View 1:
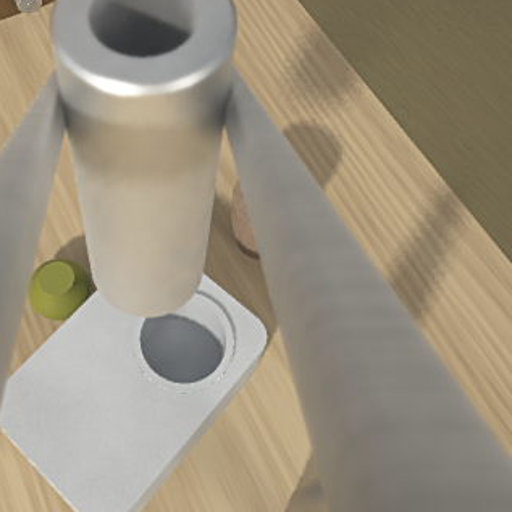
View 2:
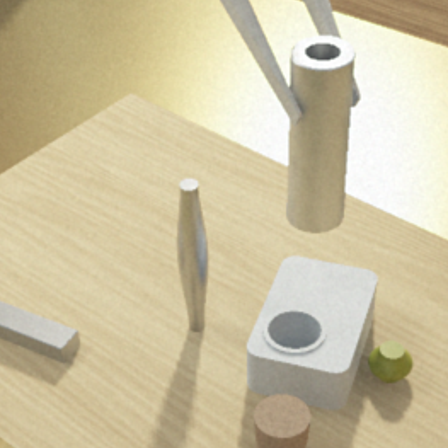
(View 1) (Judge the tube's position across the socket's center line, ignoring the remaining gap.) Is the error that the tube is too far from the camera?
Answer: No

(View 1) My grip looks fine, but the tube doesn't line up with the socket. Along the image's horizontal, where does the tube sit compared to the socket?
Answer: To the left of it.
